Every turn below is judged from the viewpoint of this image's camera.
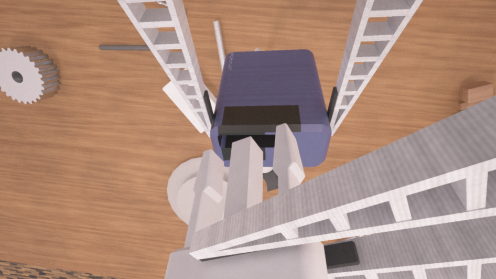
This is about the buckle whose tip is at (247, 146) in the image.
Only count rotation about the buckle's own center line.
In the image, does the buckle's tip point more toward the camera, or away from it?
Away
